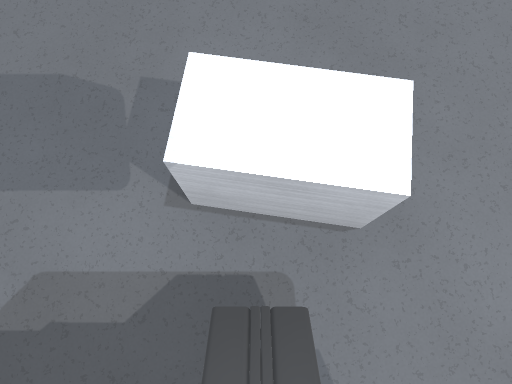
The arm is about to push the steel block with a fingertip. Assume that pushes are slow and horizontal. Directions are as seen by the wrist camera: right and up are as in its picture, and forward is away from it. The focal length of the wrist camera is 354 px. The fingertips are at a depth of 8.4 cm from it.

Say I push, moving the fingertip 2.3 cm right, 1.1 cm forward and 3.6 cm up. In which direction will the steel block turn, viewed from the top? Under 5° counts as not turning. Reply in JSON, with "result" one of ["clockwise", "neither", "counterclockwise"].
{"result": "counterclockwise"}
